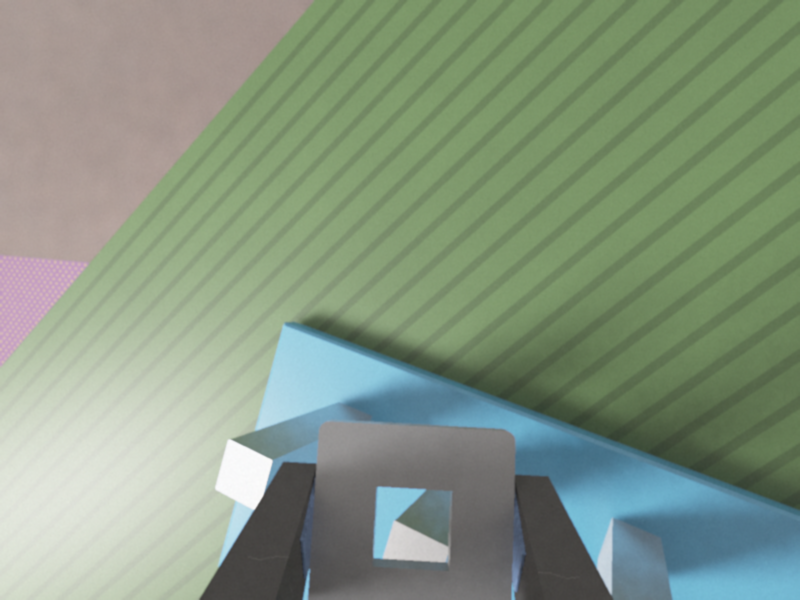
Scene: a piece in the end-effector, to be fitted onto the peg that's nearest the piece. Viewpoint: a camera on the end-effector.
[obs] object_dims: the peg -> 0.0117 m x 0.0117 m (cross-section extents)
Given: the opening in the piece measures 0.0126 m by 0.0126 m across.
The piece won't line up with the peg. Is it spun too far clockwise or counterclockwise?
It's spun 16° too far counterclockwise.
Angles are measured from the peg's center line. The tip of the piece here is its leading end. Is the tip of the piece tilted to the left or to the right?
The tip is tilted to the left.
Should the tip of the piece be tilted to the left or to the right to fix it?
The tip should be tilted to the right.
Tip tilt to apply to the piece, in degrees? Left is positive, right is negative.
-20°
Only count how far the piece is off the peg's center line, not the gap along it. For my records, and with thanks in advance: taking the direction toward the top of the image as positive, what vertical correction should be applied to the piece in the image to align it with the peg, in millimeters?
-11.7 mm
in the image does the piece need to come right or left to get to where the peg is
left
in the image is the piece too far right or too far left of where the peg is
too far right
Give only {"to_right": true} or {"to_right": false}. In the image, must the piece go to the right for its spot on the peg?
{"to_right": false}
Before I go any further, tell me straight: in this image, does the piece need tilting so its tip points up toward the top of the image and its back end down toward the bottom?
Yes
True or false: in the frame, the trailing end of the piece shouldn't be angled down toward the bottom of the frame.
False
